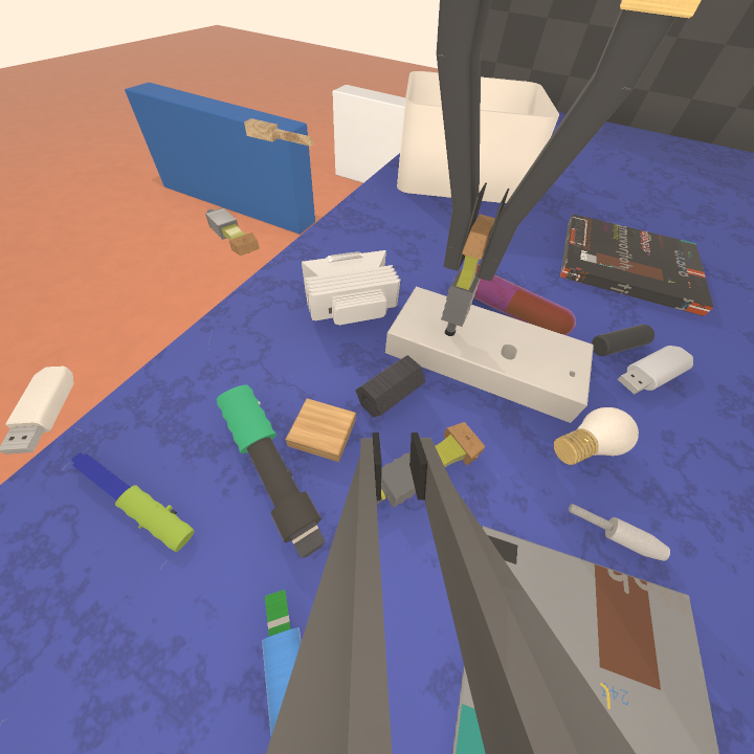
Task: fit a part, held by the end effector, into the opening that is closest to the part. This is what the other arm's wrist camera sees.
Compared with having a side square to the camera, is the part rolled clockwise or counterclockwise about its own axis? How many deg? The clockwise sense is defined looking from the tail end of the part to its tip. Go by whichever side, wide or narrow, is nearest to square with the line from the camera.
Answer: Unclear from this view: somewhere between 19° clockwise and 10° counterclockwise. I'd look again from closer, or from another side.

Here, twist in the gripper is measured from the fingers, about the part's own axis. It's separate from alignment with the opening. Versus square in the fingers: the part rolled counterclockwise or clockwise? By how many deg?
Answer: Unclear from this view: probably between 24° clockwise and 5° counterclockwise. A closer look or another angle would help.

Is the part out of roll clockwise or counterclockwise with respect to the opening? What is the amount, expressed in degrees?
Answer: Can't tell exactly from this view: somewhere between 6° clockwise and 22° counterclockwise. I'd look again from closer, or from another side.
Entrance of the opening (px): (450, 331)
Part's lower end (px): (451, 328)
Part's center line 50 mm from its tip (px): (475, 251)
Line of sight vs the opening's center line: 47°
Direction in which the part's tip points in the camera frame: [-0.05, 0.60, 0.80]
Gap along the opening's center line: 2.5 mm
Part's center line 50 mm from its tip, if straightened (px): (475, 251)
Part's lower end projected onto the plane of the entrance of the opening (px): (450, 331)
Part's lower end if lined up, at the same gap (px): (451, 328)
